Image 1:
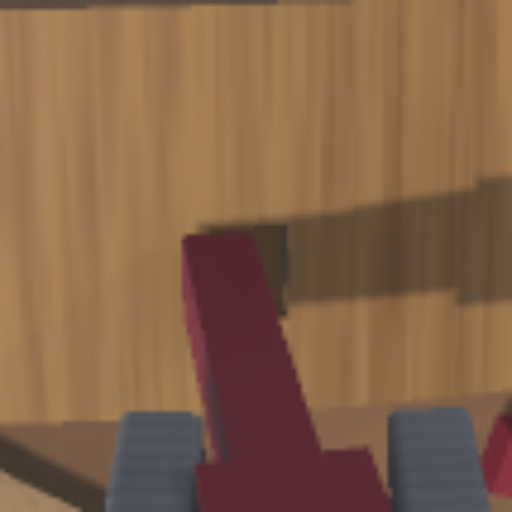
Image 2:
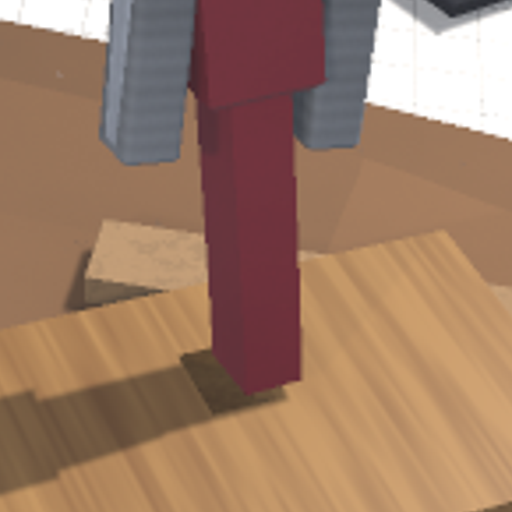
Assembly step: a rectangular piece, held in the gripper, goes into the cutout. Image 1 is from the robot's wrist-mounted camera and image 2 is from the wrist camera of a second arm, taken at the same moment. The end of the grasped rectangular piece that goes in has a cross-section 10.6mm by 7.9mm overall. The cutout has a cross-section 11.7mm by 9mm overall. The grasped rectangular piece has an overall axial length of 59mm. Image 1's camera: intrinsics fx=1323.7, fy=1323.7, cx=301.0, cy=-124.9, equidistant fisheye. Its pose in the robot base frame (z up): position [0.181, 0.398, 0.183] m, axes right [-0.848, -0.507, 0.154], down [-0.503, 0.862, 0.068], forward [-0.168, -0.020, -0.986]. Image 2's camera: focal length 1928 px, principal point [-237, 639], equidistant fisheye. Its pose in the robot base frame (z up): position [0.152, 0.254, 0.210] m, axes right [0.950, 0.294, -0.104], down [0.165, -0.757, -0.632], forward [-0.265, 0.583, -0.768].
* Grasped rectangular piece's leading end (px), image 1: [217, 273]
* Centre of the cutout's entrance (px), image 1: [249, 273]
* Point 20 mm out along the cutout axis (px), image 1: [272, 344]
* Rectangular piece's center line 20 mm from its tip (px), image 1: [243, 376]
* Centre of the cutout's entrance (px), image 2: [226, 377]
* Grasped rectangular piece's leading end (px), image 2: [257, 367]
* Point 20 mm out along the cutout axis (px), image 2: [237, 256]
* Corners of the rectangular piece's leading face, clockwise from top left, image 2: [212, 354], [267, 339], [302, 380], [246, 395]
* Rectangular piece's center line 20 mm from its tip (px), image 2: [250, 231]
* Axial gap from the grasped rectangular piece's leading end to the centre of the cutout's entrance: 1 mm
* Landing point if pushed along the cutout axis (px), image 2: [256, 374]
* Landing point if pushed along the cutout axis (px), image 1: [216, 269]

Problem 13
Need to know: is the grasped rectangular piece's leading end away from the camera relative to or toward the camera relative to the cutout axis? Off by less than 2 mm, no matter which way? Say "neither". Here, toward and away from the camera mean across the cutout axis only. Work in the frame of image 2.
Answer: neither

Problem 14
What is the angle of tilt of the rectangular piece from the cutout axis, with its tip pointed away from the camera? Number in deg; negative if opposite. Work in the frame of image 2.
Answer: -9

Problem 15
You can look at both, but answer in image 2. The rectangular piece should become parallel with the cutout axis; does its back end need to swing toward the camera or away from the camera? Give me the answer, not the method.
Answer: Toward

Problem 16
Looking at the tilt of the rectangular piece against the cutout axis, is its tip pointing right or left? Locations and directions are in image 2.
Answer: Right

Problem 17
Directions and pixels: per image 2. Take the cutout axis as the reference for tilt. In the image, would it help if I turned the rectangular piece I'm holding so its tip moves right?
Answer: No

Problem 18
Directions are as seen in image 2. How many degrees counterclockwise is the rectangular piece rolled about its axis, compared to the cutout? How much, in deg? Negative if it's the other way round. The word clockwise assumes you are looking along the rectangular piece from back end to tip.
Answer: 1
